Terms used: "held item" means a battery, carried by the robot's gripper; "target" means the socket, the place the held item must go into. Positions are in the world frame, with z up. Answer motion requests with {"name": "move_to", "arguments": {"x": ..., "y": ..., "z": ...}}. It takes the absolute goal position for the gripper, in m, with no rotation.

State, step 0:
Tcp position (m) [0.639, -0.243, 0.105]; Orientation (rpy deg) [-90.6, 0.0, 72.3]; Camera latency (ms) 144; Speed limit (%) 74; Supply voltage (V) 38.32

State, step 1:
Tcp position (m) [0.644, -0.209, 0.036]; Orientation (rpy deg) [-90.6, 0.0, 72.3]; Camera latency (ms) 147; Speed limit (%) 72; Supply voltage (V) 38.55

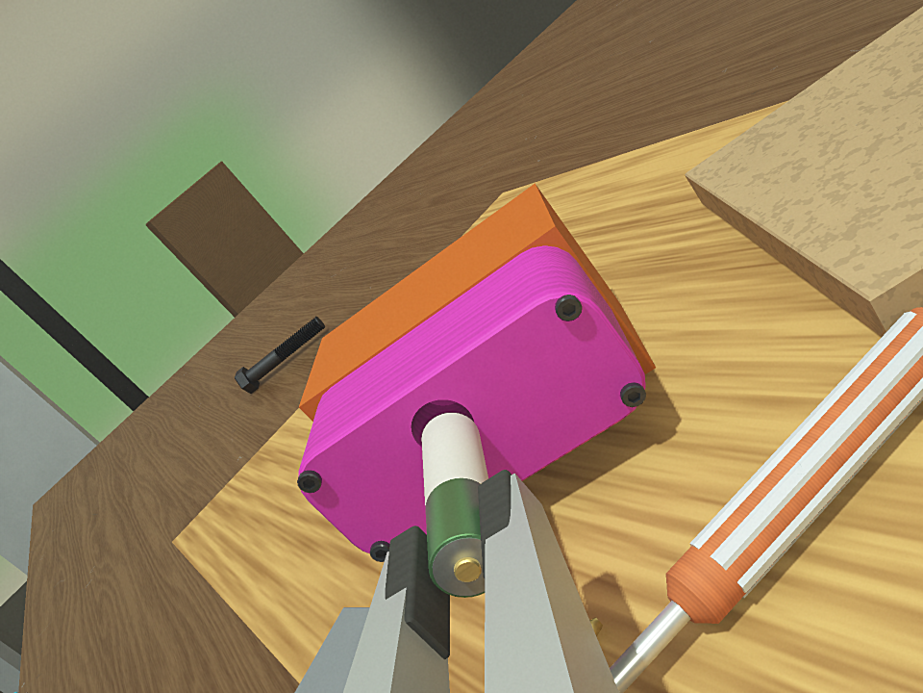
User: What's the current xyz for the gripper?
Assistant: [0.644, -0.209, 0.036]
